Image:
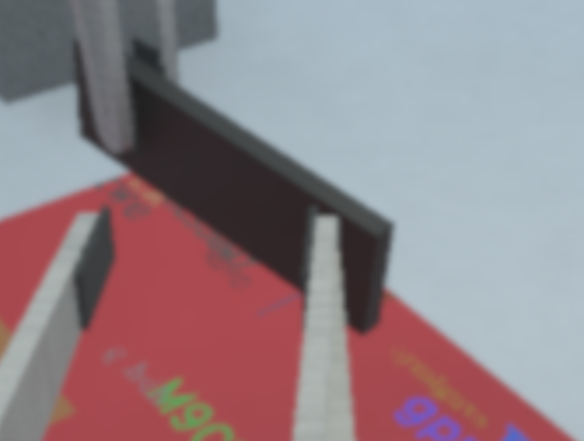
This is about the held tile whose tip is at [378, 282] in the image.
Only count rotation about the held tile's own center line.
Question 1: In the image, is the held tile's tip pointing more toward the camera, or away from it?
toward
